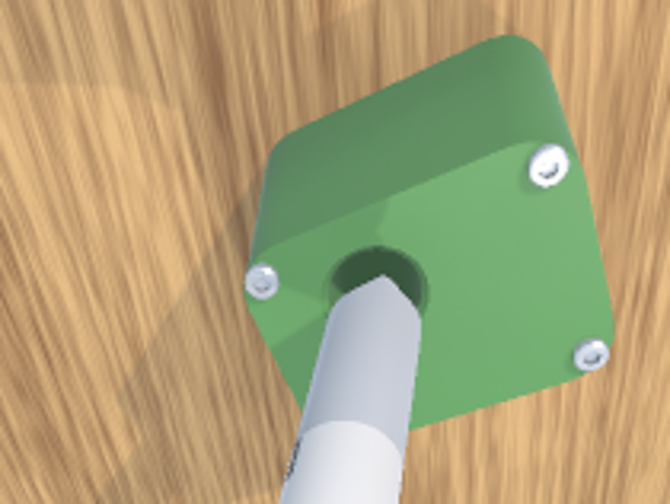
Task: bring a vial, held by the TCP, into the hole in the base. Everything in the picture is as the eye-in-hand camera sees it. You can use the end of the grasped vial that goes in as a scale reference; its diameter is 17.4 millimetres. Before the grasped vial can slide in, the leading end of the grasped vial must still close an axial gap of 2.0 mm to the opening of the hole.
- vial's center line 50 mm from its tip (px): (350, 446)
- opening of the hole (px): (374, 297)
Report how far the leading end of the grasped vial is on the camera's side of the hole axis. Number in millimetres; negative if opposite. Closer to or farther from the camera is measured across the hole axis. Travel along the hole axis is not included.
3.5
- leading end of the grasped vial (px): (382, 286)
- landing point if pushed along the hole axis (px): (382, 281)
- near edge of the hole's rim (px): (374, 253)
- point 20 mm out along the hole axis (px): (374, 355)
